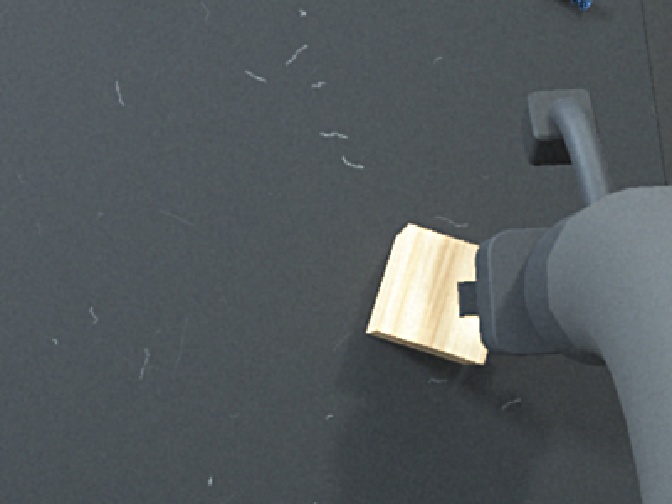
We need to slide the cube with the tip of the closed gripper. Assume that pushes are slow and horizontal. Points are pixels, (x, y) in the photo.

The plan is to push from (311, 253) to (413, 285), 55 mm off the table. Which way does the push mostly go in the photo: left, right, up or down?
right

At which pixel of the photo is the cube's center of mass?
(437, 297)

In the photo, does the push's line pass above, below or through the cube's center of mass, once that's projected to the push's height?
Through it

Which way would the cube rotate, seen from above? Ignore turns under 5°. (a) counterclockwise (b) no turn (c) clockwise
b
